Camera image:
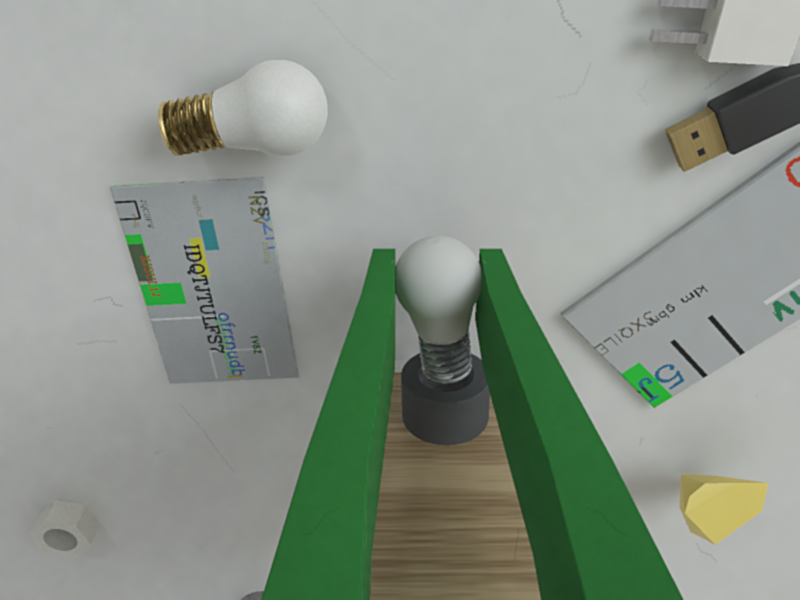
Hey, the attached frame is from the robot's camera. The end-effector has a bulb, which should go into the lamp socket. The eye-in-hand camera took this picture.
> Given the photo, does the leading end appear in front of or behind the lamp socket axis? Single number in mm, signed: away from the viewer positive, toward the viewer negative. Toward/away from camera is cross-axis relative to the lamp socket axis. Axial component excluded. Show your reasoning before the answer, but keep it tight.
Leading end at (447, 368), lamp socket at (445, 373)
Gap along the axis ≈ 1.6 mm
Pushed straight in, it lands at (447, 373)
Its miss has a component of 0.2 px away from the viewer
Scale that way ≈ 2.26 px/mm
Offset = 0.2 / 2.26 = 0.1 mm
=> +0.1

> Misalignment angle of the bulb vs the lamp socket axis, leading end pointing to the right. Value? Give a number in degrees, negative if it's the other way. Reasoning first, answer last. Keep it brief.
Leading end at (447, 368)
30 mm back along its center line: (437, 275)
If it were straight, that would be at (448, 274)
The difference has a component of 11.3 px to the left
At about 3.96 px/mm, that's 11.3 / 3.96 = 2.9 mm
Its tail end leans asin(2.9 / 30) = 6° that way, so its leading end points to the right
=> +6
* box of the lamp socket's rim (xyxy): [417, 356, 473, 391]
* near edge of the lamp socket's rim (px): (445, 391)
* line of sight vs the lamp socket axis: 52°
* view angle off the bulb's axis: 52°
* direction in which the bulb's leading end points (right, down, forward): [0.12, 0.84, 0.53]
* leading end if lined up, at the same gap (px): (445, 369)
